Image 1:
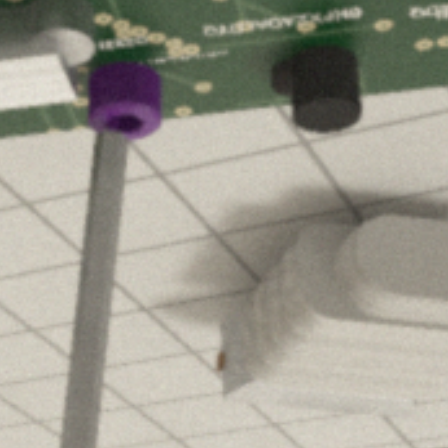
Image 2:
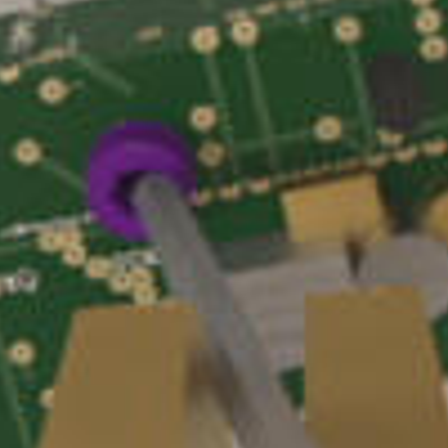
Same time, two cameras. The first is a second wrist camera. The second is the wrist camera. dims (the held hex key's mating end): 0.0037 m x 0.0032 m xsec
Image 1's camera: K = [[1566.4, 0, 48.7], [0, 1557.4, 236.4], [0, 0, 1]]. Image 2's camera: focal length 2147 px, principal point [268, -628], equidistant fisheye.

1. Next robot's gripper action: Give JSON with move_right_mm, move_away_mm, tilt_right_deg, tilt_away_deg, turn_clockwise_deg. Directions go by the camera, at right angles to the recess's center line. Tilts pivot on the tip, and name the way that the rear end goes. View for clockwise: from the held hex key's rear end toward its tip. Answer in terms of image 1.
{"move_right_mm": 1.4, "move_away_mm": -0.3, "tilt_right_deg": 6, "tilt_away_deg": -9, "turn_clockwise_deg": -14}
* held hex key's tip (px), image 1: [112, 135]
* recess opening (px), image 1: [124, 124]
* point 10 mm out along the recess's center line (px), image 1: [125, 206]
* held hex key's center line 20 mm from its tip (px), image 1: [92, 315]
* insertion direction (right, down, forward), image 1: [0.02, -0.90, 0.44]
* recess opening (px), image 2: [138, 193]
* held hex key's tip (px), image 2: [156, 195]
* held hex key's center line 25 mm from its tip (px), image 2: [194, 276]
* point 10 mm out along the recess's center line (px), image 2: [136, 243]
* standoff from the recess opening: 1.2 mm
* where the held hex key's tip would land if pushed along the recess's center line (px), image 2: [156, 190]
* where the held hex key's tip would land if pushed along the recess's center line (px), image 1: [112, 125]
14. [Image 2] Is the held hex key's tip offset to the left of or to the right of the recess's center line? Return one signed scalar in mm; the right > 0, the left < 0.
1.3
